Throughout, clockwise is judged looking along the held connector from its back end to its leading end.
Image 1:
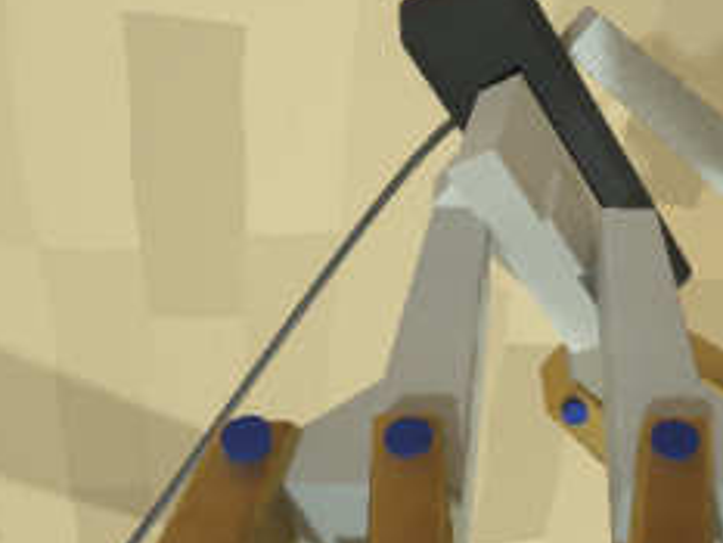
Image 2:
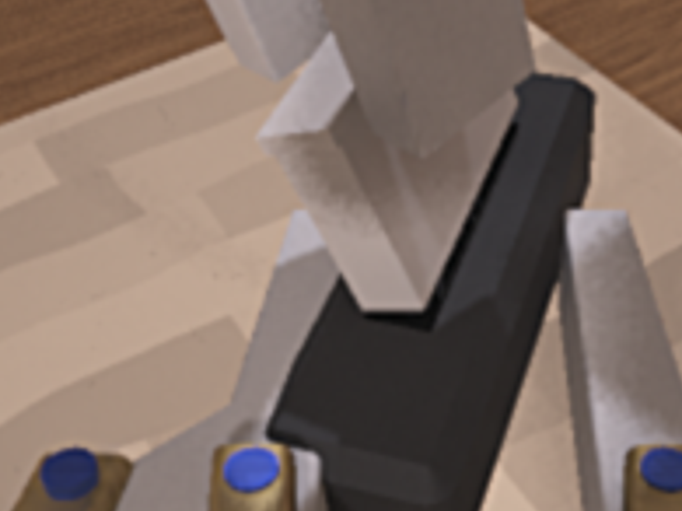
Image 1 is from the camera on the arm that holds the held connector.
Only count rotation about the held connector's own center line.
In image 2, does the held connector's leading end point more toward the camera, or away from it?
away

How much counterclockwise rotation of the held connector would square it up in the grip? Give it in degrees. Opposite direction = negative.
-30
